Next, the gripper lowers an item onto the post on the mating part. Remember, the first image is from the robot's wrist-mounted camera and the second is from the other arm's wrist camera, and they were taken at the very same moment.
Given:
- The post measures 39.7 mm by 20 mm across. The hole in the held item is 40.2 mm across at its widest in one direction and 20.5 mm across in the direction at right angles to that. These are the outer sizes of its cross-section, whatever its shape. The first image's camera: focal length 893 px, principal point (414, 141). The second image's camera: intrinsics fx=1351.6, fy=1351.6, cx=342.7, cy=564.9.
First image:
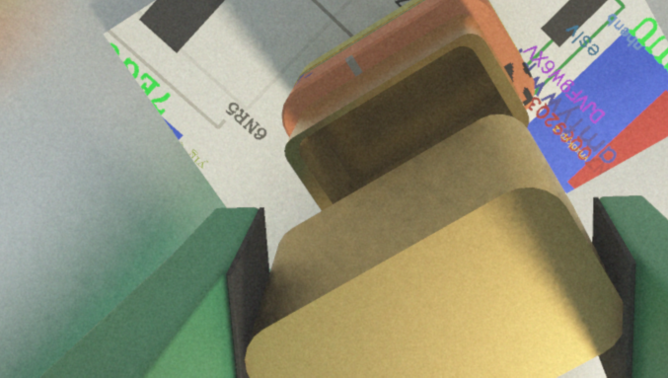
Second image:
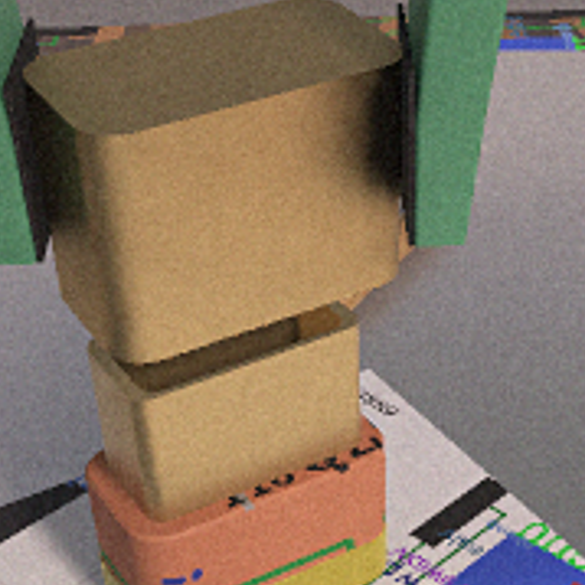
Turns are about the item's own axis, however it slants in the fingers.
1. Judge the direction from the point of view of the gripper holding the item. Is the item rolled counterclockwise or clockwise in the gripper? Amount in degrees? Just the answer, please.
29 deg counterclockwise
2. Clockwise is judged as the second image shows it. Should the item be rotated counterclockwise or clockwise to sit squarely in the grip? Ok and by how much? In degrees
29 deg clockwise
